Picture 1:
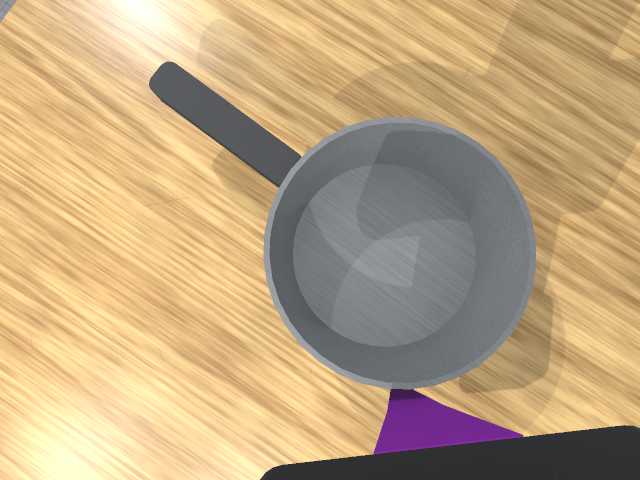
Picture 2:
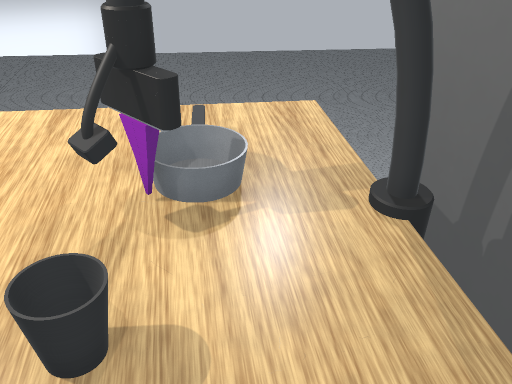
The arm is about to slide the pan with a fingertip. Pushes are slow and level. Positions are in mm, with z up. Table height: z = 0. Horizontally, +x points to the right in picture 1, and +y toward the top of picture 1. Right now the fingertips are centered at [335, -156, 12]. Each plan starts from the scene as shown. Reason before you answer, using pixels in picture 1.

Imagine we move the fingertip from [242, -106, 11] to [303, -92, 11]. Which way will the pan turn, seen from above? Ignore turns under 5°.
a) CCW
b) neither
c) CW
Center of mass: [381, 247]
Path: [258, 312] to [346, 291]
Looking along the push, its line passes 24 mm right of the center of mass.
Pushing on the right turns it counterclockwise.
Answer: a

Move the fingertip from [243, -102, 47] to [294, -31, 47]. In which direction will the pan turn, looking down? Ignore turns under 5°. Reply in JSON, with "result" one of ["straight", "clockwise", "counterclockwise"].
Center of mass: [381, 247]
Path: [251, 312] to [335, 193]
Looking along the push, its line passes 44 mm left of the center of mass.
Pushing on the left turns it clockwise.
Answer: {"result": "clockwise"}

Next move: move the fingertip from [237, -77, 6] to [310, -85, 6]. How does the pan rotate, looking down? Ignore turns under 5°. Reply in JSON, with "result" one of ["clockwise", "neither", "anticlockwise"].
Center of mass: [381, 247]
Path: [252, 269] to [356, 282]
Looking along the push, its line passes 25 mm right of the center of mass.
Pushing on the right turns it counterclockwise.
Answer: {"result": "anticlockwise"}

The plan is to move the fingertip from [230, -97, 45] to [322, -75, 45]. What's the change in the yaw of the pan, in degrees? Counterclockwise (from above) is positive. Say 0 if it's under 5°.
Center of mass: [381, 247]
Path: [229, 302] to [381, 266]
Looking along the push, its line passes 12 mm right of the center of mass.
Pushing on the right turns it counterclockwise.
Answer: 8
